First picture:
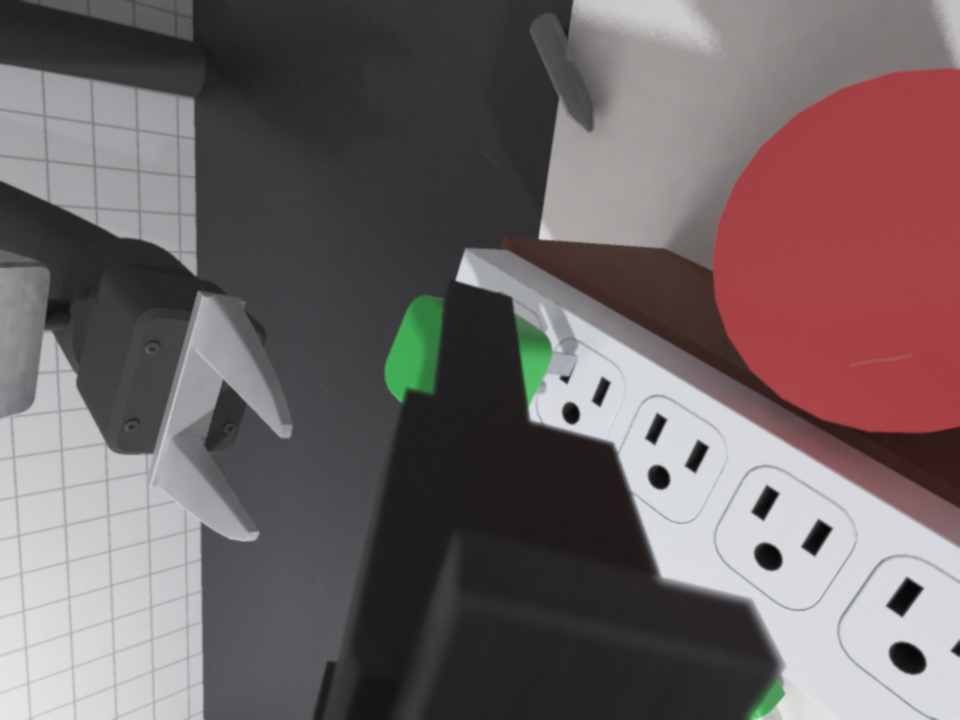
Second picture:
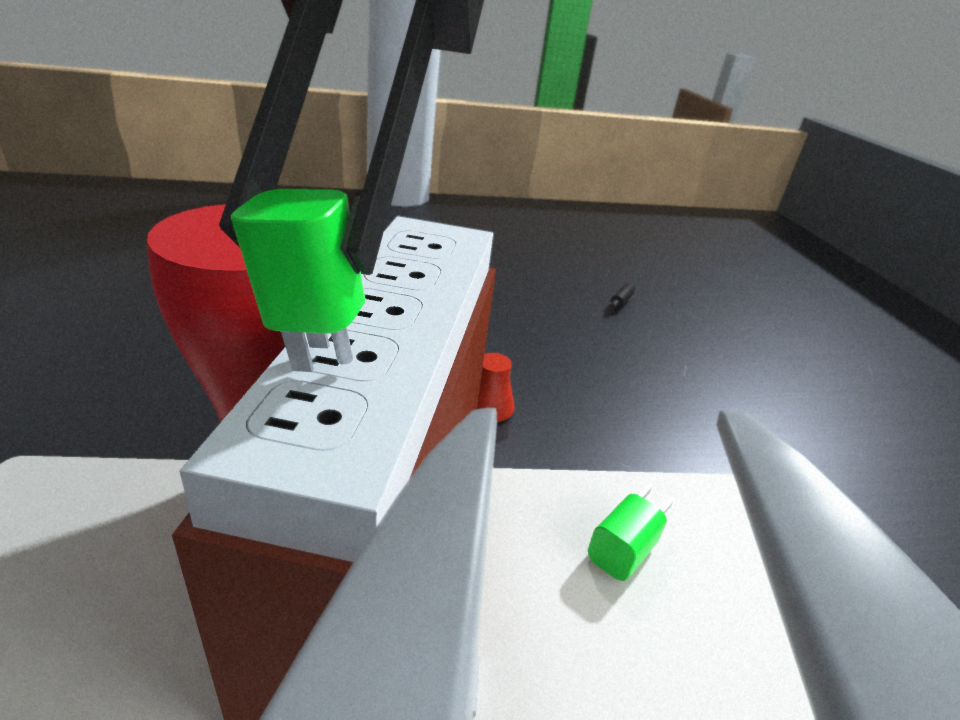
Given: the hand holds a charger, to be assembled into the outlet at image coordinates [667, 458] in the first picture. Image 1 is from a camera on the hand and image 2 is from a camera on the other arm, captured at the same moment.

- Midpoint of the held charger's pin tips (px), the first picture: [549, 369]
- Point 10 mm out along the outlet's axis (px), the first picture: [647, 466]
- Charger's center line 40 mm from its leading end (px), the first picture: [451, 359]
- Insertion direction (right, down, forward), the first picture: [0.71, -0.08, 0.70]
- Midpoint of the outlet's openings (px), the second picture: [379, 307]
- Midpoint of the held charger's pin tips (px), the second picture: [327, 359]
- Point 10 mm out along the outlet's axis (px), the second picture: [380, 283]
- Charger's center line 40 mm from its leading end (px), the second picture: [298, 238]
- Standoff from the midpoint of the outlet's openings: 3 mm
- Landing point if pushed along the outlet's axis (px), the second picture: [327, 368]
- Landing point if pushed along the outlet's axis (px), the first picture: [556, 368]
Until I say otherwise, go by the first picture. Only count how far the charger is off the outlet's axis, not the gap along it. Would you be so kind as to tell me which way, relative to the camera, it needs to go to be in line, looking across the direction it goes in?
Toward the camera
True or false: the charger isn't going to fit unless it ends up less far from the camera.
True
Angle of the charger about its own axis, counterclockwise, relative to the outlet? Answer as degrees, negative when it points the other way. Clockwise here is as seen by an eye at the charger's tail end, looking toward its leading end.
0.0
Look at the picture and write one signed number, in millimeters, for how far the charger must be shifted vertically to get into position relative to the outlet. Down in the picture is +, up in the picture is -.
+31 mm
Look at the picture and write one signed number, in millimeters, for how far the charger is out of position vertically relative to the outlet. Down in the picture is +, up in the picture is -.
-31 mm
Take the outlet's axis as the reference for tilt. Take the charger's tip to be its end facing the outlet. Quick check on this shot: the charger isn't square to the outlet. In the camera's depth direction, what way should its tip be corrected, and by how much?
Toward the camera, 4.0°
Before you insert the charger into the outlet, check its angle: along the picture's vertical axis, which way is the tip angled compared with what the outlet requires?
Down
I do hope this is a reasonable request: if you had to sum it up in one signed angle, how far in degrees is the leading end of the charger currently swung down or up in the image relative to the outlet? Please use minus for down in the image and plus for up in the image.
-8.0°
